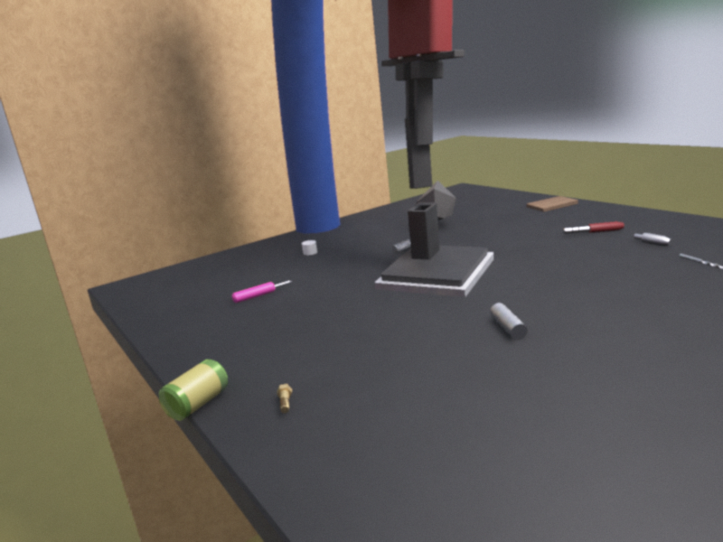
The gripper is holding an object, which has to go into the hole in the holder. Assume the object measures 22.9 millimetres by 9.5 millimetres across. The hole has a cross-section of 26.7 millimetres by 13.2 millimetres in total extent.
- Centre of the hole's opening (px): (422,206)
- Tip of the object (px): (421,187)
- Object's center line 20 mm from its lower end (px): (419,168)
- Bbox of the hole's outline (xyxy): [411, 203, 432, 210]
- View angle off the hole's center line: 75.8 degrees
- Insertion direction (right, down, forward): [0.11, 0.93, 0.34]
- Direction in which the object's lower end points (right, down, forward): [0.09, 0.98, 0.20]
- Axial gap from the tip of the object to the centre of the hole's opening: 20 mm
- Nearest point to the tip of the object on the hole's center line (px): (420,188)
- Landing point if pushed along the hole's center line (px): (422,206)
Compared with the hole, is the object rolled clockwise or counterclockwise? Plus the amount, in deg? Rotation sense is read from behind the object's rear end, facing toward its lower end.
34.6 degrees clockwise
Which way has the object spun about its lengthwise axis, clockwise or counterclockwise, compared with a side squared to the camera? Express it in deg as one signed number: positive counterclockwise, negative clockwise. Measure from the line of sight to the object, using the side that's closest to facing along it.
33.6
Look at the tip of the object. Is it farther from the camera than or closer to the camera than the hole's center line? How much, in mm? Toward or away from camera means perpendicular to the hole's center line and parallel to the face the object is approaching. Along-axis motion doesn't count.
Can't tell exactly from this view: probably between 5 mm closer and 14 mm farther. I'd look again from closer, or from another side.
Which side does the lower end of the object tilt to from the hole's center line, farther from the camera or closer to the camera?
Closer
